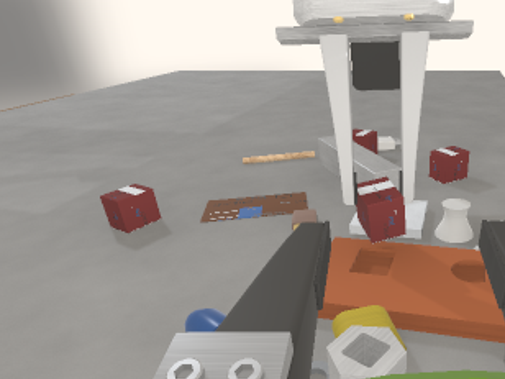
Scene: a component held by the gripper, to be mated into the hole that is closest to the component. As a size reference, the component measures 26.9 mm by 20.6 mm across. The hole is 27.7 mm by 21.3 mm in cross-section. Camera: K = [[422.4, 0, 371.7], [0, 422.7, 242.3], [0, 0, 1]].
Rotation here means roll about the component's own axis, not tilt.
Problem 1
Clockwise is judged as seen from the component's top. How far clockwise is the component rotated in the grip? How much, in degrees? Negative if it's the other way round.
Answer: -19
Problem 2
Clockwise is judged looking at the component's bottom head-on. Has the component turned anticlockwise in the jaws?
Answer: no
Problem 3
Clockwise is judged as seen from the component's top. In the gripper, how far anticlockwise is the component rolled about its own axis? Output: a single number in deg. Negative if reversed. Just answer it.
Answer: 19
